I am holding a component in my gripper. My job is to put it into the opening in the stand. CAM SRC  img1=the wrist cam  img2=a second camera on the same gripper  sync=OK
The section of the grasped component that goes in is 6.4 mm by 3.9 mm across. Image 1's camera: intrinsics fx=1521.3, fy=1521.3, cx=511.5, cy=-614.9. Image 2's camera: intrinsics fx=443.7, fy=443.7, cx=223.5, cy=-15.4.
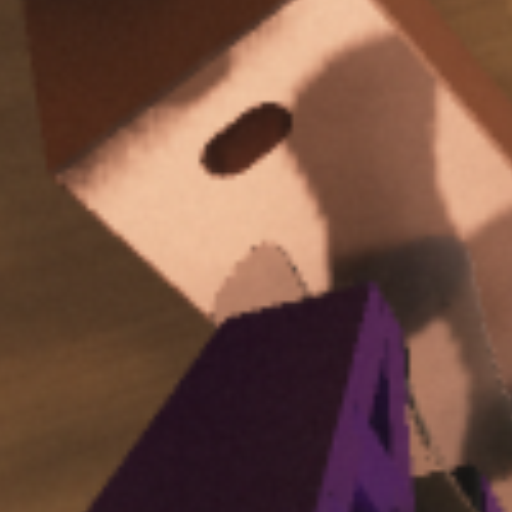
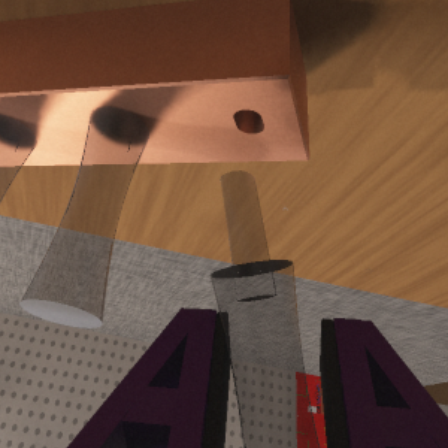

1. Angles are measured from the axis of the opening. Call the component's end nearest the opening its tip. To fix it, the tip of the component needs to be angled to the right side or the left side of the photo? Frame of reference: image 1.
It needs to be angled to the right side.

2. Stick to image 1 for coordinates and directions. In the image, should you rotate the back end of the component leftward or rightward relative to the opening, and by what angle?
Leftward, 7°

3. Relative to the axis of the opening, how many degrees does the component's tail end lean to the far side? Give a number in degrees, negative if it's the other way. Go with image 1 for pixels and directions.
-15

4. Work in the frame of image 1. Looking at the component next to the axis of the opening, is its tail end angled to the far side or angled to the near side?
near side

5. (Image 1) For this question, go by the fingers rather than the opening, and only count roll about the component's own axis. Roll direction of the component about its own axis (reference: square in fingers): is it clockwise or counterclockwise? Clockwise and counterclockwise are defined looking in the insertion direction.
counterclockwise

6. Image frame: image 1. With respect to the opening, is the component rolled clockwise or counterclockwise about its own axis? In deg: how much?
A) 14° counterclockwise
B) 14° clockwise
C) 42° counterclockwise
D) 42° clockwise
A

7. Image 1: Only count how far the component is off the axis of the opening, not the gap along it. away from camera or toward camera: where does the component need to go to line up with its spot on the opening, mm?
toward camera, 1 mm

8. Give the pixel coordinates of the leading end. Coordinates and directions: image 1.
(249, 288)

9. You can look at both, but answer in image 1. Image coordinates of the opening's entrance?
(246, 140)

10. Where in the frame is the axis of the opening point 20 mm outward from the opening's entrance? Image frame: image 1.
(321, 381)

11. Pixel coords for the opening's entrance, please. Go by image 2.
(249, 122)

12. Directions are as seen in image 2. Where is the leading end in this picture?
(237, 176)

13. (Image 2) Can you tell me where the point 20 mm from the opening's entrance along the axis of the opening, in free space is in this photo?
(239, 258)

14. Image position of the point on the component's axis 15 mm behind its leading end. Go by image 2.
(258, 305)

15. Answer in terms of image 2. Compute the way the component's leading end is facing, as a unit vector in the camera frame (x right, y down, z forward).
[-0.15, -0.76, 0.63]

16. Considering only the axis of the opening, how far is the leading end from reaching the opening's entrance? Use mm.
11 mm

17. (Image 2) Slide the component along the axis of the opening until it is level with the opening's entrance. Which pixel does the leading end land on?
(242, 112)

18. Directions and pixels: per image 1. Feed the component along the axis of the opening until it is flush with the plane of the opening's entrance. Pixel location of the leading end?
(216, 168)

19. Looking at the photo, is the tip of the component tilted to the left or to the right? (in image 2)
To the left.

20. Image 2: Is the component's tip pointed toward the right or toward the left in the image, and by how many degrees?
Toward the left, 15°
